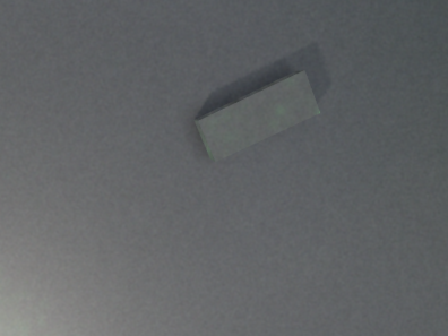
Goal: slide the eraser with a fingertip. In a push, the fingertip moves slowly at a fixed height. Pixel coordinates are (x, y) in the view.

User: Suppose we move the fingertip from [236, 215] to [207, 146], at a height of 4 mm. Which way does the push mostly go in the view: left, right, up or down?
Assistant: up

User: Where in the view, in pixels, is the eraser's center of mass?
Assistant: [255, 116]

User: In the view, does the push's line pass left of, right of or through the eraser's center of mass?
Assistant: Left of it

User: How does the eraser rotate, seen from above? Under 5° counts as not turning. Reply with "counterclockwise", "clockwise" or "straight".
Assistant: clockwise
